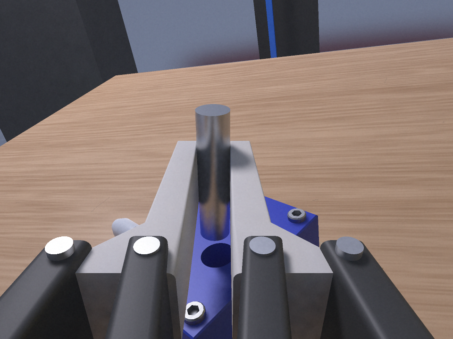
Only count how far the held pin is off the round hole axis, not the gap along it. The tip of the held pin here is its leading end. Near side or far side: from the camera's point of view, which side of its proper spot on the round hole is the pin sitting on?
Far side
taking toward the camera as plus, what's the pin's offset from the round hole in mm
-2.3 mm
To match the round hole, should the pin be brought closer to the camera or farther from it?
Closer
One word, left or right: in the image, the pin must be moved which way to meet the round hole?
left
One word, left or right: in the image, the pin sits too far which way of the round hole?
right
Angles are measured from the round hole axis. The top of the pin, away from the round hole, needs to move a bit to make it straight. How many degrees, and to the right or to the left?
9° to the left
